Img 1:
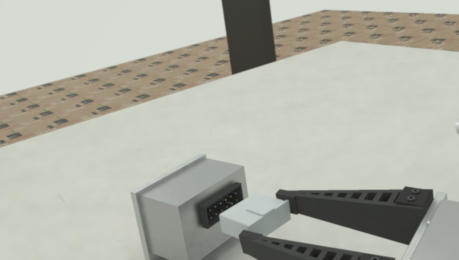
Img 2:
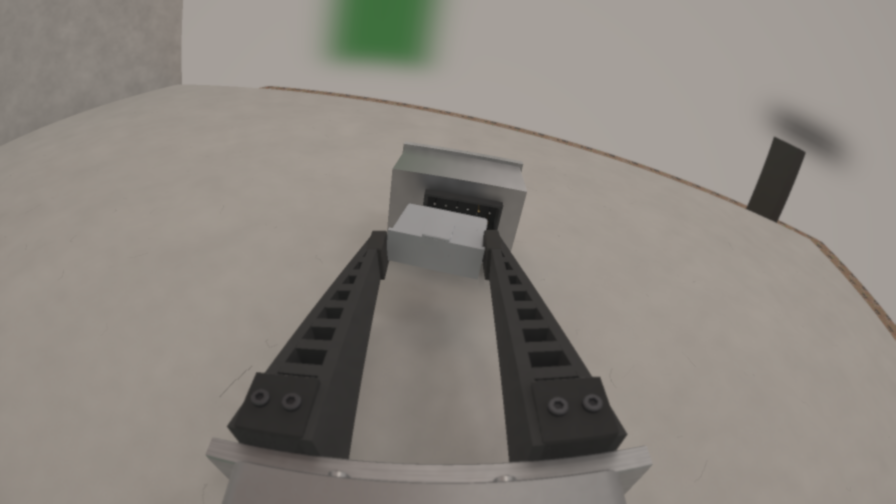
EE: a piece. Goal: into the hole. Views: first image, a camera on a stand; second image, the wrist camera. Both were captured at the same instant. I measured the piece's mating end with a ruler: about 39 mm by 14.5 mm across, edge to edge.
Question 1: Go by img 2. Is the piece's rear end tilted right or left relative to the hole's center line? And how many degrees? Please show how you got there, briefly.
Leading end at (445, 224)
20 mm back along its center line: (437, 244)
If it were straight, that would be at (441, 244)
The difference has a component of 4.2 px left
At about 2.28 px/mm, that's 4.2 / 2.28 = 1.8 mm
Its rear end leans asin(1.8 / 20) = 5° that way, so its leading end points right
Answer: Left, 5°
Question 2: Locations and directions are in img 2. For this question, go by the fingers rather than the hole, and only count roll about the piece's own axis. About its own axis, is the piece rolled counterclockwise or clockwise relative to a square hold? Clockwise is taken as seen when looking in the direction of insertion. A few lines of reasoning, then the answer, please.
Across its leading end, its midline runs from (406, 216) to (484, 232)
Square in the fingers, that would run from (406, 221) to (485, 227)
So it's rolled about 8° clockwise
Answer: Clockwise
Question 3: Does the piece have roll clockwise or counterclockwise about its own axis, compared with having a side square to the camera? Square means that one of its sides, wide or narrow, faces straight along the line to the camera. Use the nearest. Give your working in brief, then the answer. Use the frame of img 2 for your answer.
Across its leading end, its midline runs from (406, 216) to (484, 232)
Square to the camera, that would run from (408, 209) to (482, 238)
So it's rolled about 11° counterclockwise
Answer: Counterclockwise
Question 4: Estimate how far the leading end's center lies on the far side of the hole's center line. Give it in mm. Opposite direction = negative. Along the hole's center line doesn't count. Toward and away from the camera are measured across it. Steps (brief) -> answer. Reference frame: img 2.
Img 2: leading end at (445, 224), hole at (461, 214)
Img 1: leading end at (239, 211), hole at (225, 205)
Let g be the gap along the axis, d the offset away from img 2's camera, and s the offset to the right in img 2
s ≈ -7.3 mm
In img 2 it looks 5.3 mm out along the axis: 0.44 g + 0.9 d + 0.04 s = 5.3
In img 1 it looks 11.2 mm out along the axis: 0.78 g + 0.38 d + 0.5 s = 11.2
Solving: g = 21.0 mm, d = -4.1 mm
Answer: -4.1
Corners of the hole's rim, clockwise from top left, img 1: (206, 208), (240, 185), (243, 203), (209, 226)
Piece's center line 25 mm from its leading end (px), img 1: (265, 220)
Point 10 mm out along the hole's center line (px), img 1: (235, 208)
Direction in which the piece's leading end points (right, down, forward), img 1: [-0.69, -0.15, 0.71]
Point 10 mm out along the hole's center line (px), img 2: (460, 223)
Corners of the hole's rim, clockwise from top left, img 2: (426, 195), (500, 208), (494, 232), (423, 220)
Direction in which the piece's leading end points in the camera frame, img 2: [0.17, -0.50, 0.85]
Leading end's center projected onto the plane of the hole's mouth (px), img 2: (448, 206)
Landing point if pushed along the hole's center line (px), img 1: (218, 205)
